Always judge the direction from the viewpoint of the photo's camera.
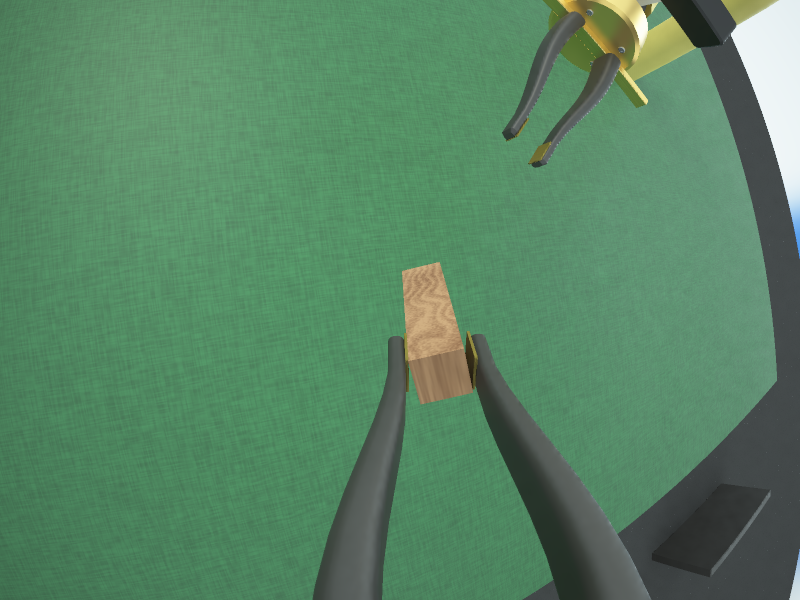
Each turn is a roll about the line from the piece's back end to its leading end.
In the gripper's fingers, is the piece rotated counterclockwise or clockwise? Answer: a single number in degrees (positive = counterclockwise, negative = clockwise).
13.4
